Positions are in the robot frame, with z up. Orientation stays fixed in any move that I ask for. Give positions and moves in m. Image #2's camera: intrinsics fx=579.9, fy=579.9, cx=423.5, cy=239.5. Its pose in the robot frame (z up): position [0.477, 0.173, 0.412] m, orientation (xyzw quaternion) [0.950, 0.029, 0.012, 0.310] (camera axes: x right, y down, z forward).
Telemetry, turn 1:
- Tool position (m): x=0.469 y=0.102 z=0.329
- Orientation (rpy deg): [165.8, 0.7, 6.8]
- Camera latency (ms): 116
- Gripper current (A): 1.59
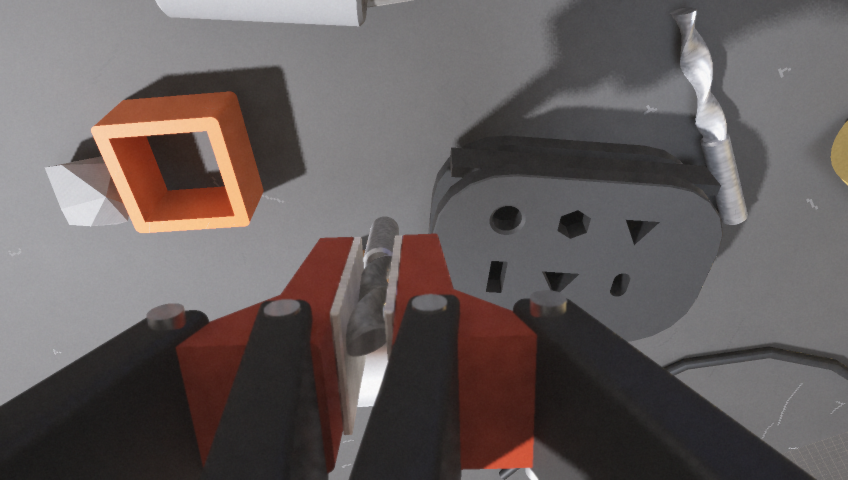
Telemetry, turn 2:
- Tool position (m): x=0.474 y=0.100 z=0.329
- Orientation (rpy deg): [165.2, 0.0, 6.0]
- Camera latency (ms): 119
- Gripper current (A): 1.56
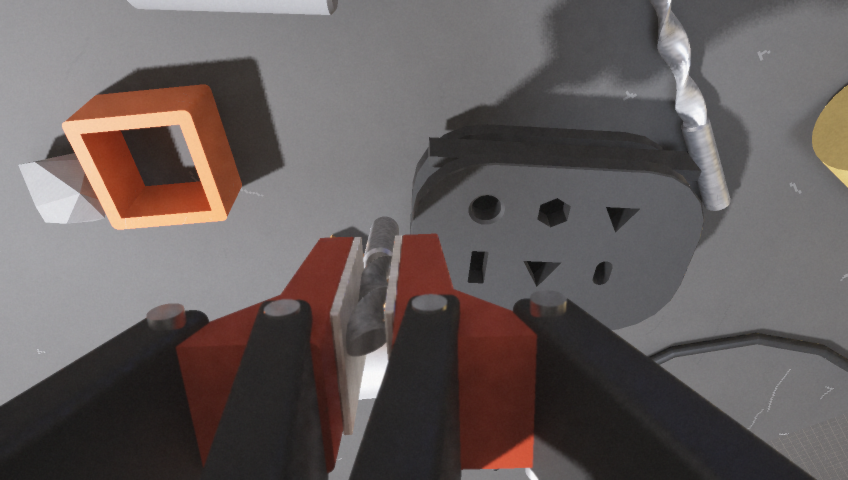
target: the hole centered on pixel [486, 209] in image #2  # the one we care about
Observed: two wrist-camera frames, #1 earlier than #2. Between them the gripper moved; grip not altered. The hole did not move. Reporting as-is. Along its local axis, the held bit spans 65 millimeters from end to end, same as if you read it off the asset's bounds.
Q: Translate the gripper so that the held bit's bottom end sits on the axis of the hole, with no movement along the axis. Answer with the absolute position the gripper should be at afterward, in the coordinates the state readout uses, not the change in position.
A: x=0.499 y=0.105 z=0.329
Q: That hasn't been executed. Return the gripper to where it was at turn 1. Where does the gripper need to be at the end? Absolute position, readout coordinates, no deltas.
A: x=0.469 y=0.102 z=0.329
